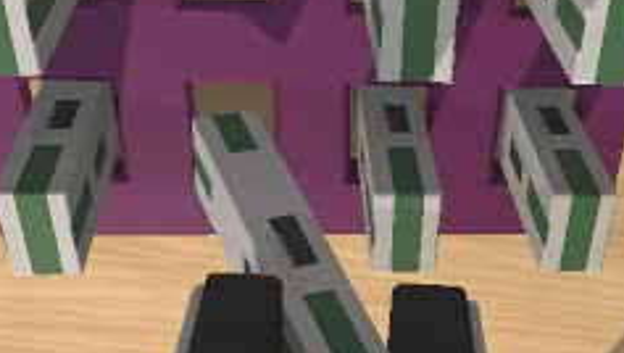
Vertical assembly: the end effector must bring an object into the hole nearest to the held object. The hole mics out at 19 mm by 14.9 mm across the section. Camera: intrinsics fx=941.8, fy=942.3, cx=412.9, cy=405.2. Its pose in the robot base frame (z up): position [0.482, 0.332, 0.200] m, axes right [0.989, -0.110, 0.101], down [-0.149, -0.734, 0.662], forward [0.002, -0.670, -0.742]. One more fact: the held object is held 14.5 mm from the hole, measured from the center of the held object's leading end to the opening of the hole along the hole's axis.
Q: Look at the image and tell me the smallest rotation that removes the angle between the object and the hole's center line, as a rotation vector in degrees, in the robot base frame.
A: [-13, -17, 0]
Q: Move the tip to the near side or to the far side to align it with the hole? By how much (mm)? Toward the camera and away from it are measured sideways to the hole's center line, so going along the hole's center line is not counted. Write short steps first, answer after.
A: Tip at [224, 149], hole at [235, 133]
Gap along the axis ≈ 14.5 mm
Pushed straight in, it lands at [227, 115]
Its miss has a component of 17.4 px to the near side
Scale that way ≈ 4.86 px/mm
Offset = 17.4 / 4.86 = 3.6 mm
=> 3.6 mm to the far side
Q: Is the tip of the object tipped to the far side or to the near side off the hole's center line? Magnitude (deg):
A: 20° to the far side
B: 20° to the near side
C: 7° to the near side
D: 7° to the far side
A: C
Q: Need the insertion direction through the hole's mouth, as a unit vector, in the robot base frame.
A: [0.00, 0.00, -1.00]
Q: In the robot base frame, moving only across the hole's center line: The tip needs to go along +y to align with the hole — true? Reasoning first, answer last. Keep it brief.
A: Move right ≈ 1.7 mm, along [0.95, -0.32, 0.00]
Move to the far side ≈ 3.6 mm, along [-0.32, -0.95, 0.00]
y: 1.7 × -0.32 + 3.6 × -0.95 = -4.0 mm
=> no
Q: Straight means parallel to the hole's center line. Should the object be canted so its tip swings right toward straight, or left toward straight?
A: Right
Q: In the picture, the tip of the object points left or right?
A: left
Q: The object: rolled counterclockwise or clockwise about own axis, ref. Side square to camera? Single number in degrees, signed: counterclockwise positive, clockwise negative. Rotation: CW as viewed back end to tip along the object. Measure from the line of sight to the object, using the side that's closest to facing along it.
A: -21
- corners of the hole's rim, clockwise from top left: [191, 85], [271, 86], [275, 178], [200, 178]
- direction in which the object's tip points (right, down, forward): [-0.41, -0.74, 0.54]
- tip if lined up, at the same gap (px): [231, 169]
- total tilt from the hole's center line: 22°
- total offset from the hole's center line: 4.0 mm
